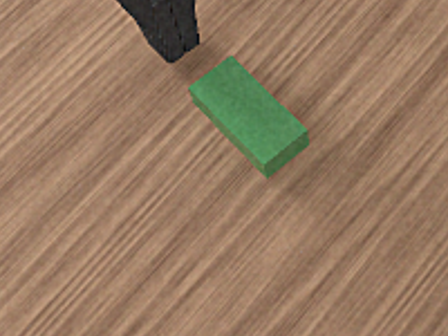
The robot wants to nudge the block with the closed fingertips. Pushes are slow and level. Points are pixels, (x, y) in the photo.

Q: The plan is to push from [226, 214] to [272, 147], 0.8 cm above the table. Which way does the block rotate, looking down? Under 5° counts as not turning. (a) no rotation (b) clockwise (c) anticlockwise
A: c
